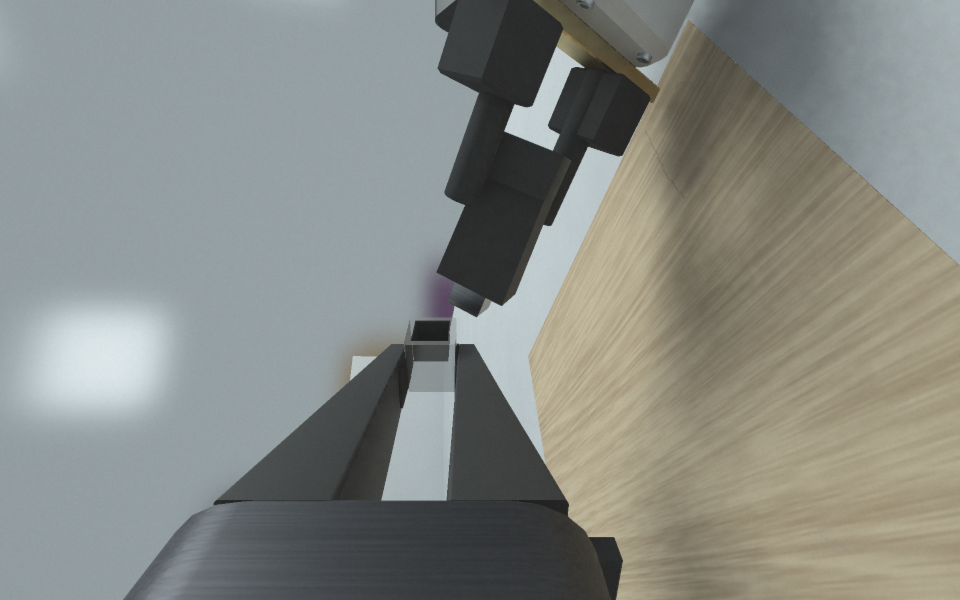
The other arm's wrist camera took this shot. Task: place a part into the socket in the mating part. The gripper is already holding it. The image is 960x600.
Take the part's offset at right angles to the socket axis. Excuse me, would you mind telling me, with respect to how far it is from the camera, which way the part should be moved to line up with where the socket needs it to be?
Nearer the camera
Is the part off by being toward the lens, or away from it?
Away from the lens, 4 mm.
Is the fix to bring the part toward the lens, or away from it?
Toward the lens, 4 mm.
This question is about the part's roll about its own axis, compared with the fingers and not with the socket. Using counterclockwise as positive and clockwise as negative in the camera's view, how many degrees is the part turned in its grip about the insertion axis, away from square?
+31.4°
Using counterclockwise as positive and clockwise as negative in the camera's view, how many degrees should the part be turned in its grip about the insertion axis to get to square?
-31.4°
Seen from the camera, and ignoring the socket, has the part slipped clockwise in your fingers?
No
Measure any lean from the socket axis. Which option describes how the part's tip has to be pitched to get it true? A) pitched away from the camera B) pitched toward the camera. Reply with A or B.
A
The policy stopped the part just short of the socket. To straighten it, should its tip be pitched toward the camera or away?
Its tip should be pitched away from the camera.
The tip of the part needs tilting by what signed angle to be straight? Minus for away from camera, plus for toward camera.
-5.0°
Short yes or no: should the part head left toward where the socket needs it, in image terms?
Yes
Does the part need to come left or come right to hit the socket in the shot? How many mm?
Left, 15 mm
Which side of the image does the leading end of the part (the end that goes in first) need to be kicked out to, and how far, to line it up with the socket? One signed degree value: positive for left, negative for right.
-21.3°
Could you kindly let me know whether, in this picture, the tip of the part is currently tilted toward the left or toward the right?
The tip is tilted toward the left.
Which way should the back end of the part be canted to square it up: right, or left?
It should be canted left.
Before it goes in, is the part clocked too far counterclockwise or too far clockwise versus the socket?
clockwise
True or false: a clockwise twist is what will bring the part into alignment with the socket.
False
